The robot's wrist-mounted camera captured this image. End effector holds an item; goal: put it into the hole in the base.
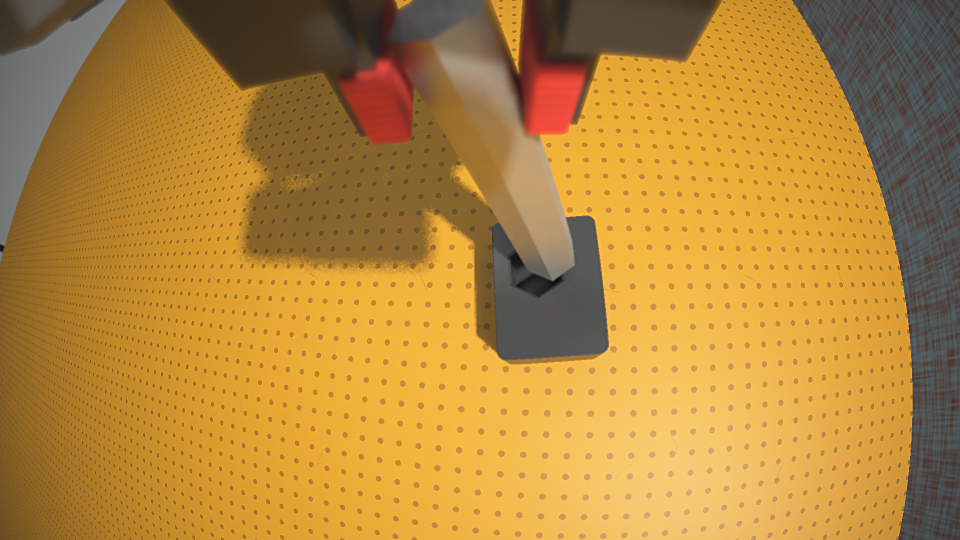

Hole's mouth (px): (535, 267)
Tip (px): (550, 255)
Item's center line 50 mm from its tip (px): (516, 178)
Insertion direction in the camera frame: [0.17, 0.28, 0.94]
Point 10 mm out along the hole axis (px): (534, 259)
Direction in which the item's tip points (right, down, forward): [0.33, 0.37, 0.87]
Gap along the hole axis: 10.2 mm
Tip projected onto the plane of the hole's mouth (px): (550, 264)
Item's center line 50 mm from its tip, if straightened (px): (549, 192)
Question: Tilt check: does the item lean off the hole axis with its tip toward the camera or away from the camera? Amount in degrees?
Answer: Toward, 6°
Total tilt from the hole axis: 11°
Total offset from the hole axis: 5.9 mm
